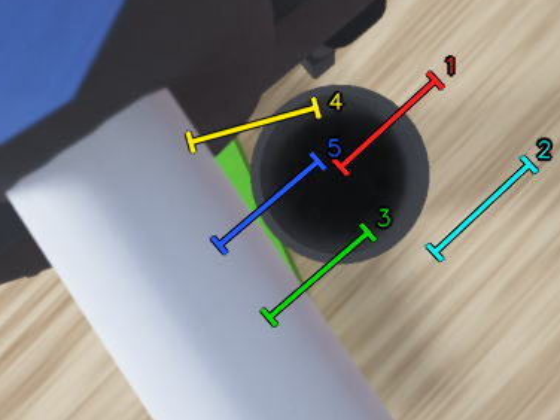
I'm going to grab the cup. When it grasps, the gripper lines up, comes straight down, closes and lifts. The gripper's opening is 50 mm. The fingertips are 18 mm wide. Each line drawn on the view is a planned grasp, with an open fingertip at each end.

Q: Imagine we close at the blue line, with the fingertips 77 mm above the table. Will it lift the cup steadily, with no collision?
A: Yes.
